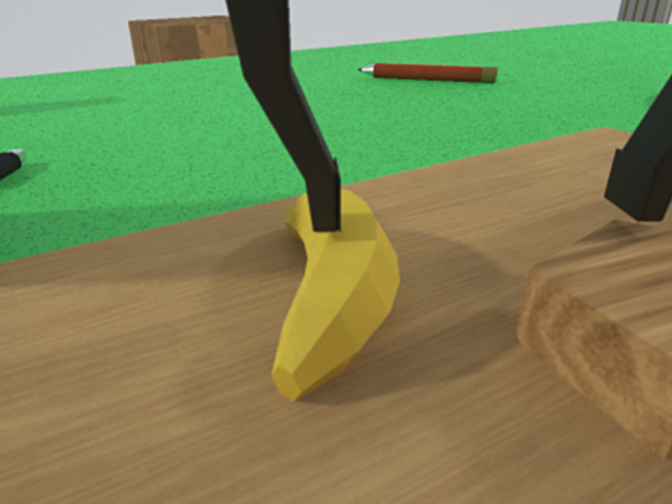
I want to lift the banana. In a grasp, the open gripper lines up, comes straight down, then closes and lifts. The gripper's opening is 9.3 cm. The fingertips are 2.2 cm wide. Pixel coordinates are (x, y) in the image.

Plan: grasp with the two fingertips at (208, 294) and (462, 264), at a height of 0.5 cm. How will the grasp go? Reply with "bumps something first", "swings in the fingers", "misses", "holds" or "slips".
holds
